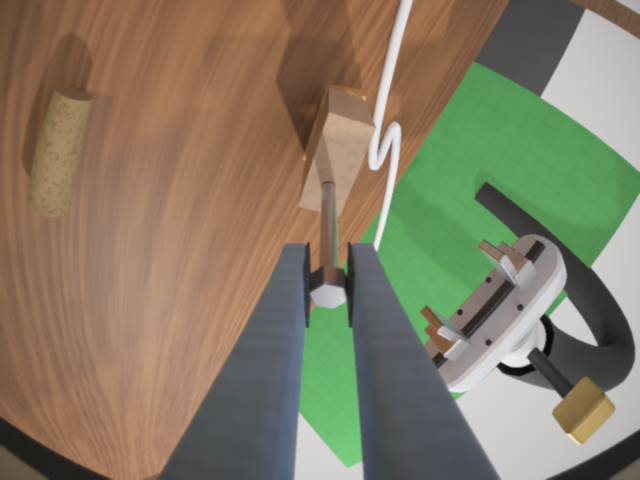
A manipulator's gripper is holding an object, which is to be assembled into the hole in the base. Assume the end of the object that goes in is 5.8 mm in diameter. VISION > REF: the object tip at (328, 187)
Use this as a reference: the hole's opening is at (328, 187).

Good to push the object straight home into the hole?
Yes. It's lined up and straight, so push it straight in.
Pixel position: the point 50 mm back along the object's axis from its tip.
(328, 277)
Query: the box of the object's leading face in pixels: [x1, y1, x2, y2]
[323, 183, 333, 192]
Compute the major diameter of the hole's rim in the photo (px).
15 px
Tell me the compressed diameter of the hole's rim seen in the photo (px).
13 px
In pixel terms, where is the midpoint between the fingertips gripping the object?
(328, 268)
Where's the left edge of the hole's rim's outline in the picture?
(320, 187)
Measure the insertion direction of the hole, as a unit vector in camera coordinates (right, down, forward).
[0.00, -0.62, 0.78]
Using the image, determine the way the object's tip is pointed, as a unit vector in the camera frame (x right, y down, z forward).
[0.00, -0.62, 0.78]
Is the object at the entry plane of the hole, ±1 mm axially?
Yes
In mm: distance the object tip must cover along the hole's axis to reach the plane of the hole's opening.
0 mm
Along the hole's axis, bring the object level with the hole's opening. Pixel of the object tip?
(328, 187)
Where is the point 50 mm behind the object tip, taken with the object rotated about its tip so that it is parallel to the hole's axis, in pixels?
(328, 277)
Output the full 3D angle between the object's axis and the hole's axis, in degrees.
0.1 deg
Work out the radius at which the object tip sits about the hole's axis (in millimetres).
0 mm
